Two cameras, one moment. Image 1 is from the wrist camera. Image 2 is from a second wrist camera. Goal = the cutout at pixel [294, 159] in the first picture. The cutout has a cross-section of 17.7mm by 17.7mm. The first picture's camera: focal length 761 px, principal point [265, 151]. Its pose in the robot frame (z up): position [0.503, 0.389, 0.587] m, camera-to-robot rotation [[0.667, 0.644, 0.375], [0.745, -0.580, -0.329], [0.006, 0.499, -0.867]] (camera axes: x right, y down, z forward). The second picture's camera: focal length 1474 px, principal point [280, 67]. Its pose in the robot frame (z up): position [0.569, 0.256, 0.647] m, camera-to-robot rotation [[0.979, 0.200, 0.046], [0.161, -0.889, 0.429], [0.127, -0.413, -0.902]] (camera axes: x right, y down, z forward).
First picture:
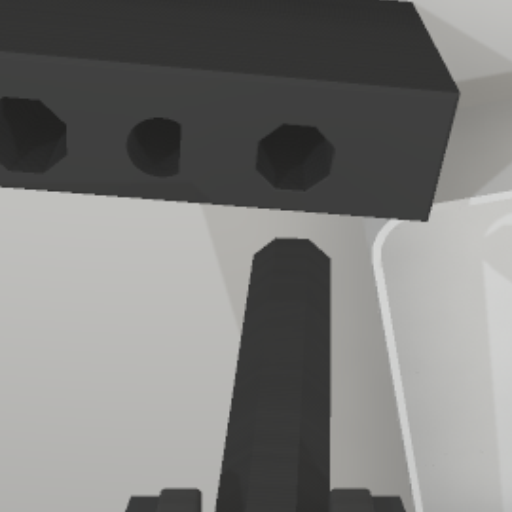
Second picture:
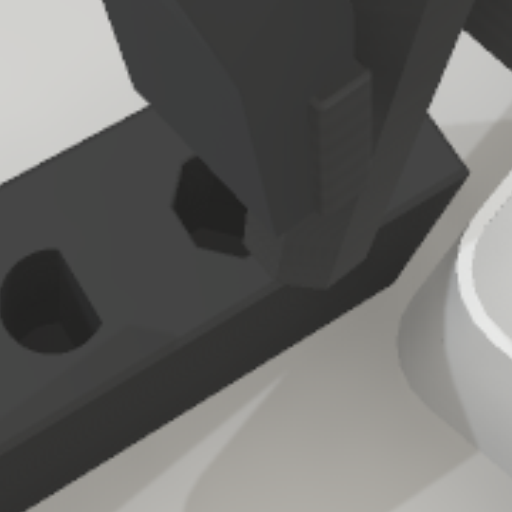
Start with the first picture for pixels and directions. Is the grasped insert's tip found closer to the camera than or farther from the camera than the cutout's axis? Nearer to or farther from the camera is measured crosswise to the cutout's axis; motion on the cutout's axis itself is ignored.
farther
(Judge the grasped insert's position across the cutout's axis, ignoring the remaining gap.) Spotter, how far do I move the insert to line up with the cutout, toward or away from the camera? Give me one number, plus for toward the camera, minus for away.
+14.2 mm
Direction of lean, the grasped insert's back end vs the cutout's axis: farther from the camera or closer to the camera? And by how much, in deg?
closer, 1°
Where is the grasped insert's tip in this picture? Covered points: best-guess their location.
[291, 268]
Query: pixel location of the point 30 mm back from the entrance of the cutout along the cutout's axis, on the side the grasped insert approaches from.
[300, 234]
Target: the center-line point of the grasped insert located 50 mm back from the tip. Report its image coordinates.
[277, 460]
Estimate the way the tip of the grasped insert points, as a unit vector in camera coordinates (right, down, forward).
[0.08, -0.49, 0.87]
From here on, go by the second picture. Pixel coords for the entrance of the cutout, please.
[233, 197]
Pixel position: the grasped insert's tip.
[306, 227]
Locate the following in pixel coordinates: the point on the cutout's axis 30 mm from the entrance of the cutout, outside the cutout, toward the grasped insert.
[255, 124]
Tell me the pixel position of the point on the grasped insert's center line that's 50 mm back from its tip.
[340, 97]
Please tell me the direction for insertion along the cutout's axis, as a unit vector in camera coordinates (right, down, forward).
[-0.13, 0.41, 0.90]
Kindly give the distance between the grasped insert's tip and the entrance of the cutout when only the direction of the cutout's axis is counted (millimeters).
22.8 mm
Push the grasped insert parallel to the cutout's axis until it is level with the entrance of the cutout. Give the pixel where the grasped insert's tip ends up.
[285, 274]
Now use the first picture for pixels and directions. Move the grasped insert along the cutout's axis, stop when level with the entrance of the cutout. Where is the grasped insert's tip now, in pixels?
[288, 209]
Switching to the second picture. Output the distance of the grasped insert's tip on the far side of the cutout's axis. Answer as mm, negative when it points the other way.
-8.7
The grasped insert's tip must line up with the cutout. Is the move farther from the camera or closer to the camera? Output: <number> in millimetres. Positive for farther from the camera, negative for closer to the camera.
8.7
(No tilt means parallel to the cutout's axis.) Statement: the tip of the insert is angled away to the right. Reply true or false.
true
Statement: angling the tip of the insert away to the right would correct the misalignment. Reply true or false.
false
